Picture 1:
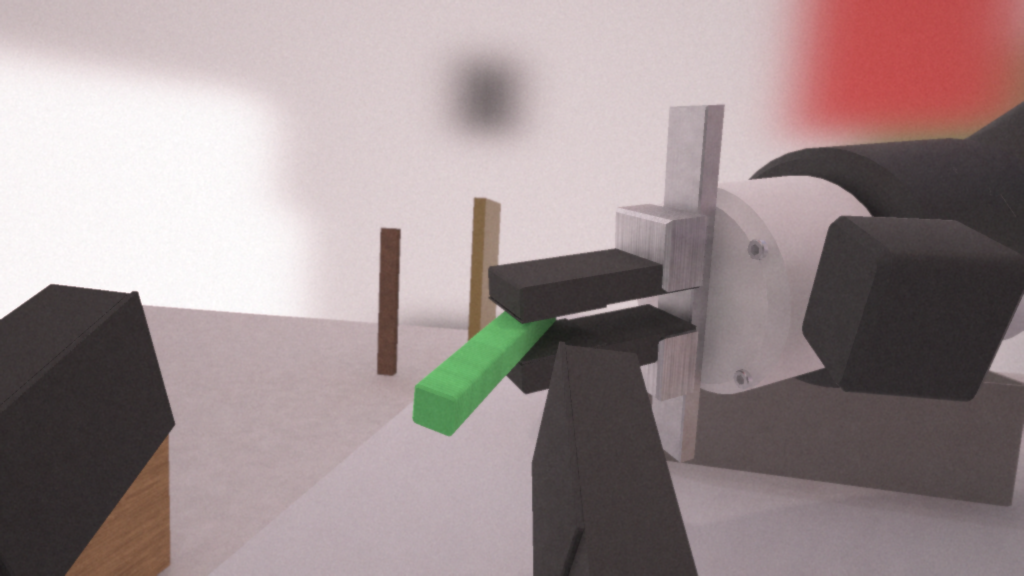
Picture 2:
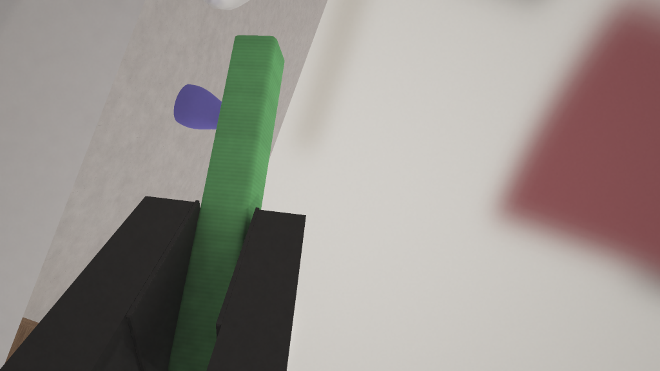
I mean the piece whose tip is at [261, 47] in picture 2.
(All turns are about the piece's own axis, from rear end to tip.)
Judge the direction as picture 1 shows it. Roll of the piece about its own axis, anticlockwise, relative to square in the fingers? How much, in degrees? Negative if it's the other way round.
-10.3
